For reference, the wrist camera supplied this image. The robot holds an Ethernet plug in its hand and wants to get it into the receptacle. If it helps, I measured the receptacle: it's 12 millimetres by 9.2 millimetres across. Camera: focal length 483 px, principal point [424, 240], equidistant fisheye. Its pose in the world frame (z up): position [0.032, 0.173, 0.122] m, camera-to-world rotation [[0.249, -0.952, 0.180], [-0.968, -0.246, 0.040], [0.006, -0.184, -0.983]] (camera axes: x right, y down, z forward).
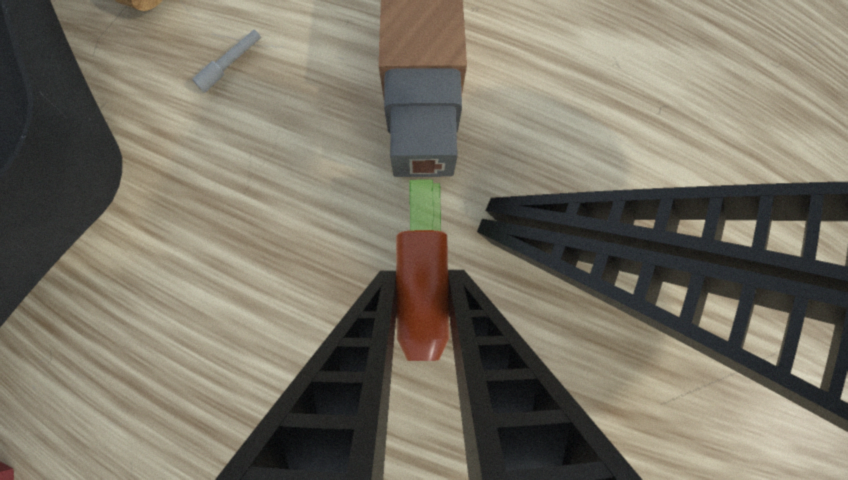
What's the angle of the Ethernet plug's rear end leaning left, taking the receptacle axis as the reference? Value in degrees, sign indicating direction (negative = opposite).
0.0
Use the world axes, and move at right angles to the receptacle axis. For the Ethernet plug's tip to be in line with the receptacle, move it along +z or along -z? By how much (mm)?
-z, 5.5 mm
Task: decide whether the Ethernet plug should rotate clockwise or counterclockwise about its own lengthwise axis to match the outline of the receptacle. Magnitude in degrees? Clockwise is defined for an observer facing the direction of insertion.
0.0°
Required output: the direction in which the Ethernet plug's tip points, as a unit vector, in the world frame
[0.97, 0.26, 0.00]
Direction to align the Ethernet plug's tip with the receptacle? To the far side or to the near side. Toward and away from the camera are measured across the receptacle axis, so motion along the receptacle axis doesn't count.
far side
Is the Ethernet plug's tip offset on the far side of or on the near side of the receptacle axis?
near side
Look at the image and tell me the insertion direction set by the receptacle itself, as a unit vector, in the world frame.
[0.97, 0.26, 0.00]
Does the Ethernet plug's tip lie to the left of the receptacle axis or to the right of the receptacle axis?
left
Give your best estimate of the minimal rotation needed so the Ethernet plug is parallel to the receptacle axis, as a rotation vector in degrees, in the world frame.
[0, 0, 0]
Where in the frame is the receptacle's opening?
[423, 166]
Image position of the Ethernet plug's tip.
[421, 185]
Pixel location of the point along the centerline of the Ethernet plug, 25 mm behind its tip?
[422, 269]
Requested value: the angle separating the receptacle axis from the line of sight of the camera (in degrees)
70.7°
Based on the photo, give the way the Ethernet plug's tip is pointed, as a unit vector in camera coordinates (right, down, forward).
[-0.01, -0.98, 0.18]
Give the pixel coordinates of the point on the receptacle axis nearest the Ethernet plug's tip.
[423, 190]
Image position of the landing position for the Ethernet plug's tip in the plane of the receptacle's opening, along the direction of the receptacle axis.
[420, 160]
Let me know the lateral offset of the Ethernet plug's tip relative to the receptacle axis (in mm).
5.6 mm
